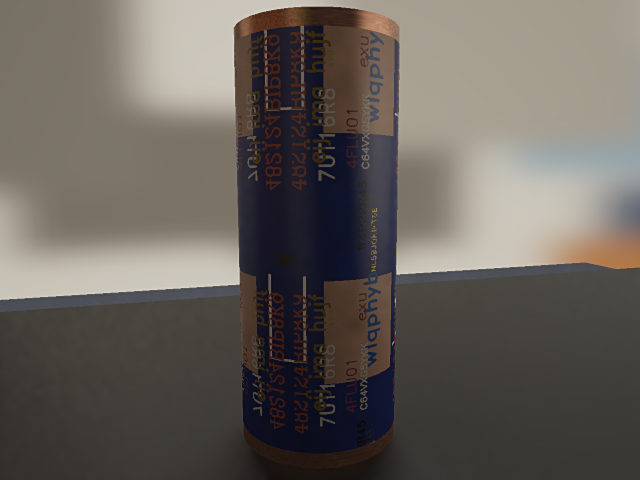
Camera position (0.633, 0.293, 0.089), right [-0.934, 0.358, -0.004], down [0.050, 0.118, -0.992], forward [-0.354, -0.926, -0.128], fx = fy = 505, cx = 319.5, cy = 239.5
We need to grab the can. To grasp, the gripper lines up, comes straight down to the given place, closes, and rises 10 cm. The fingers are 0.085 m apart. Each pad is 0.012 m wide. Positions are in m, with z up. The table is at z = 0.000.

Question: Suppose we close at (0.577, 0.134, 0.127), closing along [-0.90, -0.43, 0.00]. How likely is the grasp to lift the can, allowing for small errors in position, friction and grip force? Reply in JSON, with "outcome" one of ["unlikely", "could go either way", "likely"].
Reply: {"outcome": "likely"}
